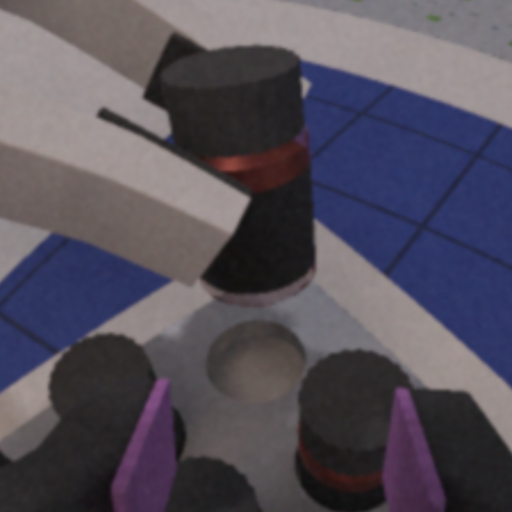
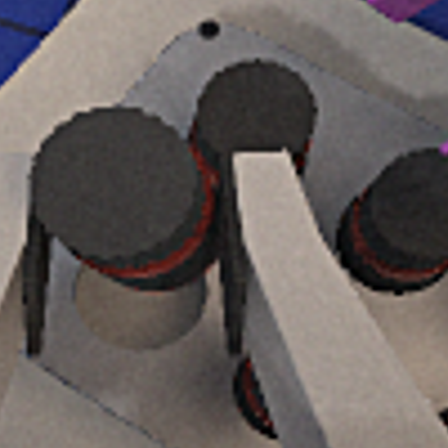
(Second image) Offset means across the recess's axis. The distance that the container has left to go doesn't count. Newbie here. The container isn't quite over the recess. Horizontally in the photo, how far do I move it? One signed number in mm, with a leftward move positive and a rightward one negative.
+3.0 mm
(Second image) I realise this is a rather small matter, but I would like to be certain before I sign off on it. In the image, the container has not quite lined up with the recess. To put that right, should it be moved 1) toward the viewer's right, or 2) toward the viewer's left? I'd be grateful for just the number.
2
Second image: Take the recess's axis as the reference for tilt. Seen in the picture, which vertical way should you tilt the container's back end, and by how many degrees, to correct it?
Up, 4°
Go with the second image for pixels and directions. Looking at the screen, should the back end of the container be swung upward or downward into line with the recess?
upward
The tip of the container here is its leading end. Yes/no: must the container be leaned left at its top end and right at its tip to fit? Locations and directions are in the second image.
no
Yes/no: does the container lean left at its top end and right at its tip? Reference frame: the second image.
yes
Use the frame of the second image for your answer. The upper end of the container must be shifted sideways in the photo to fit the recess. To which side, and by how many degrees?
Right, 8°
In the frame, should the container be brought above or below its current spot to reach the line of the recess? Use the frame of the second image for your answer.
Below
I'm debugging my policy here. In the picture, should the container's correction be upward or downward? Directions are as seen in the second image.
Downward
